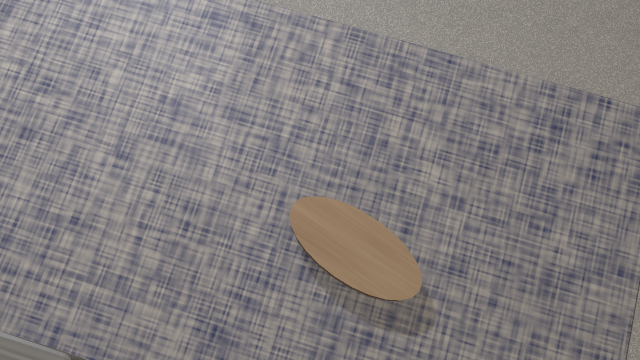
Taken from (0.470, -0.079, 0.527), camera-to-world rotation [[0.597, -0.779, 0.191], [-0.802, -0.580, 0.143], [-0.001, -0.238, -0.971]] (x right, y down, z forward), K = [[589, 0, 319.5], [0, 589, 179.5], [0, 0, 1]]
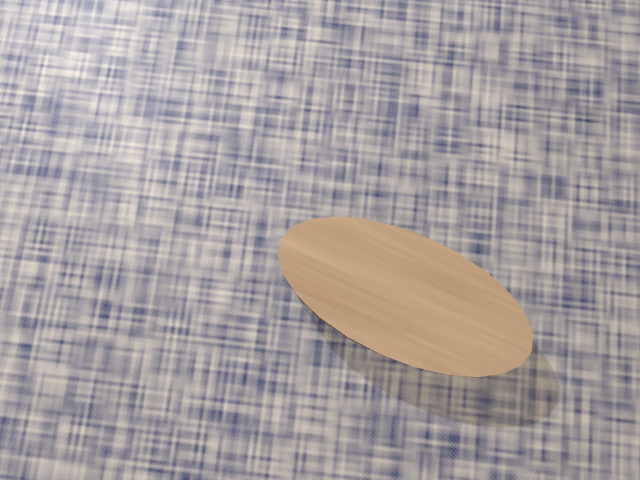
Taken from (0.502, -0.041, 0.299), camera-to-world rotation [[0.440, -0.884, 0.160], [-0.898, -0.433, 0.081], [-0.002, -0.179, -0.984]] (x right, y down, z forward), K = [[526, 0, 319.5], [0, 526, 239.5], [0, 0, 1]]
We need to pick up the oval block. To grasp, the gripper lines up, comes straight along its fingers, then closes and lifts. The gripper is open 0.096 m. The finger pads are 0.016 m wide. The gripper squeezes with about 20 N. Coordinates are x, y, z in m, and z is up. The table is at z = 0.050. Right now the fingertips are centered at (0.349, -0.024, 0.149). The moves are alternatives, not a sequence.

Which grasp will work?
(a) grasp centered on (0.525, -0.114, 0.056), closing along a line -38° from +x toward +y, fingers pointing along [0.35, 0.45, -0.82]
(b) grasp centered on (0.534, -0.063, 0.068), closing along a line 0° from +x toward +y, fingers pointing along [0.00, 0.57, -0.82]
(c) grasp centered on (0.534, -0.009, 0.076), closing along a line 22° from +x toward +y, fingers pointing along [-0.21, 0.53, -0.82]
(b)

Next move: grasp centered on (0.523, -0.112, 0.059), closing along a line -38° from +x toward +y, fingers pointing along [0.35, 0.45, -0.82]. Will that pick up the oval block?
No

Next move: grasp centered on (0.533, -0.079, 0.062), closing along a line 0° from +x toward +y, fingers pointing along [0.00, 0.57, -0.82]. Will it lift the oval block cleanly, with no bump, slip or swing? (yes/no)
yes

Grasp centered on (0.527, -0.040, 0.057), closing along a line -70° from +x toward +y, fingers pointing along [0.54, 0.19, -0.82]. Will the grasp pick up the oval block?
No

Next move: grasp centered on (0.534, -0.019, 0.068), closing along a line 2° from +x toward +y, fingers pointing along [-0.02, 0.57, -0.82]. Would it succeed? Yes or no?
Yes

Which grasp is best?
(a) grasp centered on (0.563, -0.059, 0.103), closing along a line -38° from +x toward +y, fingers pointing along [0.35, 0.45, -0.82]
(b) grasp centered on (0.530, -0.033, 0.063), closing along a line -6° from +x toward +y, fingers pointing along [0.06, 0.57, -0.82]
(b)

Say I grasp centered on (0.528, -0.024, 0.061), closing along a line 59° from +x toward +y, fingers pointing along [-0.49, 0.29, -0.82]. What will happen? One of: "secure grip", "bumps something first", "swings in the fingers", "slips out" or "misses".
bumps something first

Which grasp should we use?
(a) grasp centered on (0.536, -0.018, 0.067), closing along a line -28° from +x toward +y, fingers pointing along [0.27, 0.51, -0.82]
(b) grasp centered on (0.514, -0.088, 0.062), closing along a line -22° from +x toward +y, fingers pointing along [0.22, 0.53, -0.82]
(b)

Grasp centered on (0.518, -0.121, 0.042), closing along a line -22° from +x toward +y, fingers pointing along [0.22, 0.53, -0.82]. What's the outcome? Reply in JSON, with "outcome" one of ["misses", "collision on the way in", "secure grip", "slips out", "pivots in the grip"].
{"outcome": "collision on the way in"}
